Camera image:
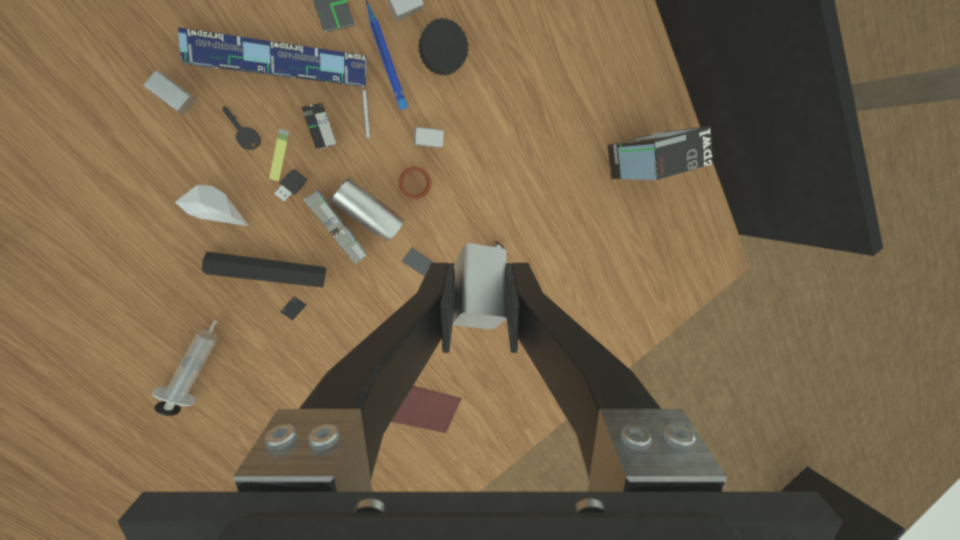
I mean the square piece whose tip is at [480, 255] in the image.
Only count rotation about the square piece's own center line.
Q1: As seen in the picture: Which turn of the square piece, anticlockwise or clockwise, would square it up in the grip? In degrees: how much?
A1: 15.9° anticlockwise
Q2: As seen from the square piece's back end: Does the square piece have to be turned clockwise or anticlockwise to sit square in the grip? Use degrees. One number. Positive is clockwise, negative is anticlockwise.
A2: -15.9
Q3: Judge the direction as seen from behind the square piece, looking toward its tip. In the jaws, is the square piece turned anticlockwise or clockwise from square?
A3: Clockwise
